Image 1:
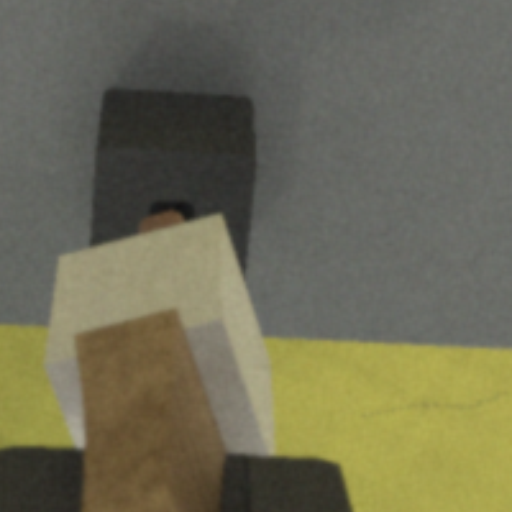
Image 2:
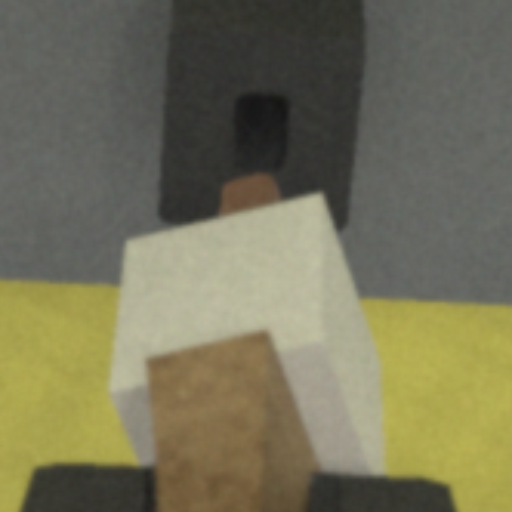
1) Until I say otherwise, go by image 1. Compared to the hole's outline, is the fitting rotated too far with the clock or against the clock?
against
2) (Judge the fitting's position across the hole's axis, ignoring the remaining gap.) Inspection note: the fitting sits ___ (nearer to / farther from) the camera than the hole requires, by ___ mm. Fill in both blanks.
Nearer to, 2.8 mm
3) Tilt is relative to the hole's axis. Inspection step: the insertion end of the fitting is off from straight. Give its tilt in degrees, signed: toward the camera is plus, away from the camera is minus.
-1.6°
